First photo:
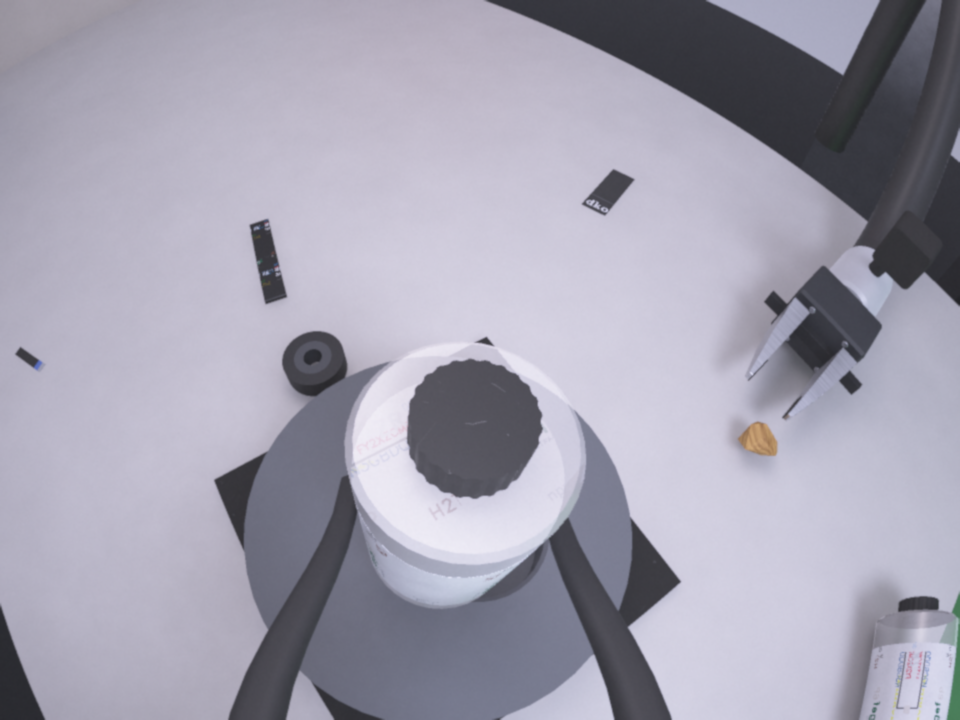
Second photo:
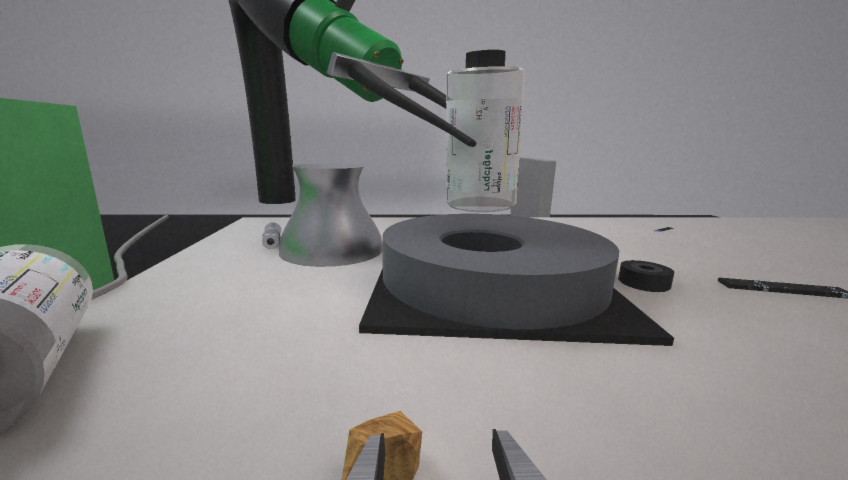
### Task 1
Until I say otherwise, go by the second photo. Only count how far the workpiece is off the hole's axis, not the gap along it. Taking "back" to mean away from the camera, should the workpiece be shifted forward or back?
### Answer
forward
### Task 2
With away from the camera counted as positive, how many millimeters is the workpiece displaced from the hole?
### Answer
20 mm
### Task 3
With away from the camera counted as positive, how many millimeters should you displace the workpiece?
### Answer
-20 mm
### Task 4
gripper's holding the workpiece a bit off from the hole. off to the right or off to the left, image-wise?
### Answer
to the left
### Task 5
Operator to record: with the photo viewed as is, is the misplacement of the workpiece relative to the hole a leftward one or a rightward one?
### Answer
Leftward
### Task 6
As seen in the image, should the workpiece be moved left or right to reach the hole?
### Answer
Right
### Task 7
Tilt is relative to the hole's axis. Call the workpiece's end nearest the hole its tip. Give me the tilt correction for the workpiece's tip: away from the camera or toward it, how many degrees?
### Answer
Toward the camera, 5°
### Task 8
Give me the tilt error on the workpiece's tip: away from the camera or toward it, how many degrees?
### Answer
Away from the camera, 5°
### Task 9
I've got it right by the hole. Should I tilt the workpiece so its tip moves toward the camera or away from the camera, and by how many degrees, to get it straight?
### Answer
Tip toward the camera, 5°
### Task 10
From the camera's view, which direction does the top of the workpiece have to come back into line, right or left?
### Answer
Right
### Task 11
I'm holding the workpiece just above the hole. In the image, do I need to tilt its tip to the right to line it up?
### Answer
No
